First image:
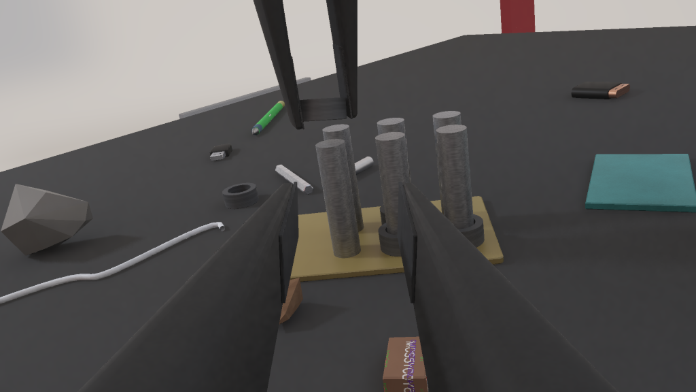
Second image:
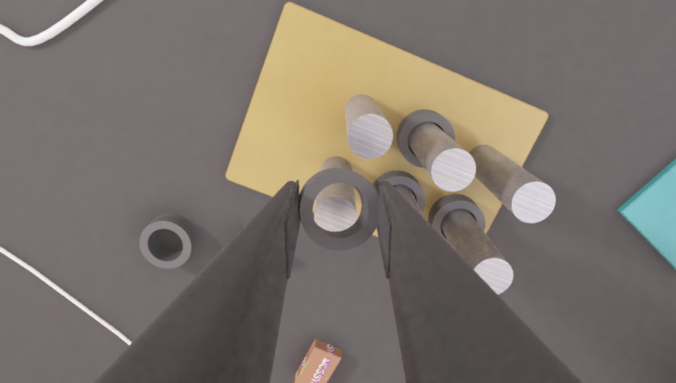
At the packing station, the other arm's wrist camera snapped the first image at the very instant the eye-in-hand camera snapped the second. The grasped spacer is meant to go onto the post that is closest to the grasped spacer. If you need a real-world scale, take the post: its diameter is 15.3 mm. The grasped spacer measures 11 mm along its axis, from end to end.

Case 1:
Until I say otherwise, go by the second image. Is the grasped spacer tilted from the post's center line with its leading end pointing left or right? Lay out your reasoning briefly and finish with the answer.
Leading end at (335, 205)
10 mm back along its center line: (340, 210)
If it were straight, that would be at (335, 216)
The difference has a component of 4.6 px right
At about 3.24 px/mm, that's 4.6 / 3.24 = 1.4 mm
Its back end leans asin(1.4 / 10) = 8° that way, so its leading end points left
=> Left
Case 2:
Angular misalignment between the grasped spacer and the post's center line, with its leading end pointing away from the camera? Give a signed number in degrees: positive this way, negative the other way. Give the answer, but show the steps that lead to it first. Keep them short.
Leading end at (335, 205)
10 mm back along its center line: (340, 210)
If it were straight, that would be at (335, 216)
The difference has a component of 5.9 px toward the camera
At about 3.05 px/mm, that's 5.9 / 3.05 = 1.9 mm
Its back end leans asin(1.9 / 10) = 11° that way, so its leading end points away from the camera
=> 11
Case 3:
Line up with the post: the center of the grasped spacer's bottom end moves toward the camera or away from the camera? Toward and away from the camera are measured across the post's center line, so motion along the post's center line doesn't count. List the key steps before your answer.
The second image: leading end at (335, 205), post at (335, 217)
The first image: leading end at (323, 120), post at (330, 143)
Let g be the gap along the axis, d the offset away from the second image's camera, and s the offset to the right in the second image
s ≈ 0.0 mm
In the second image it looks -3.8 mm out along the axis: 0.35 g + 0.94 d = -3.8
In the first image it looks 12.4 mm out along the axis: 0.97 g - 0.25 d + 0.06 s = 12.4
Solving: g = 10.7 mm, d = -8.0 mm
=> Away
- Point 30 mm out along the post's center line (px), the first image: (320, 85)
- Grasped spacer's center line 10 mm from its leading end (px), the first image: (321, 101)
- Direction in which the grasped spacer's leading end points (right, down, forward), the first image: [0.06, 0.99, 0.13]
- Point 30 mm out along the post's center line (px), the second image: (335, 252)
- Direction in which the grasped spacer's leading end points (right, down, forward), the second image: [-0.14, -0.10, 0.98]
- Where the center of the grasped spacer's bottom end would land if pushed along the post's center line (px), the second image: (335, 195)
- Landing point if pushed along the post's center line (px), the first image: (326, 140)
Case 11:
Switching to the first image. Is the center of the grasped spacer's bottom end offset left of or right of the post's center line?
Left
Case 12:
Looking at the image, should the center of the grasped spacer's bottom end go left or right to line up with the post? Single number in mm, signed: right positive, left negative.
1.7
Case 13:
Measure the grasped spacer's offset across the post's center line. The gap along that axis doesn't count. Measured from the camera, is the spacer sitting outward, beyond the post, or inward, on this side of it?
Outward
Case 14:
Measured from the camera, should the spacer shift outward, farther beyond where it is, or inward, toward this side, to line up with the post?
Inward
